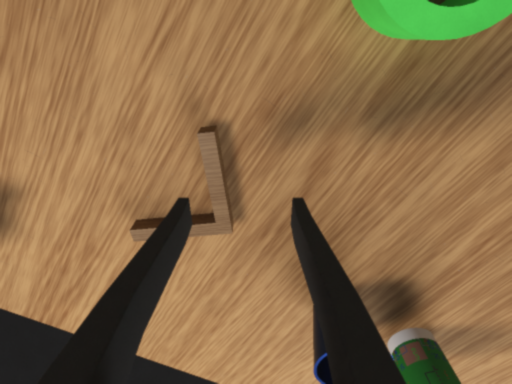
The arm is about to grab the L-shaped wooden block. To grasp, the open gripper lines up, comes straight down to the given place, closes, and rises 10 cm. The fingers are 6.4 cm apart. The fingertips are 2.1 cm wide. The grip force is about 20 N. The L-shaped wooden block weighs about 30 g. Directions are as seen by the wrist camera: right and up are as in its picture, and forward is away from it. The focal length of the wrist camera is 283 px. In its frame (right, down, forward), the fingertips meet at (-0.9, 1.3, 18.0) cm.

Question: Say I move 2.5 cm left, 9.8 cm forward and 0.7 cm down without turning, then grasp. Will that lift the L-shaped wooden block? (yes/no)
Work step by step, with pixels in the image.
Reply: Open fingertips: (187, 211) and (252, 211)
Their height above the table: 1.2 cm
Way in: clear.
The fingers overlap it by 0.7 cm from their tips.
Width at the pads: 2.1 cm
Once gripped, the pads press on it head-on.
Weight: about 30 g
Center of mass: (197, 204), 2.4 cm horizontally from the middle of where it's gripped
The pads can hold that.
Answer: yes

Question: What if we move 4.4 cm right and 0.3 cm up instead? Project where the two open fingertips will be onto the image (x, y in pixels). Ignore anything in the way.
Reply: (259, 207) and (360, 207)

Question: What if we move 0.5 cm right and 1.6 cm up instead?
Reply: (199, 186) and (299, 186)
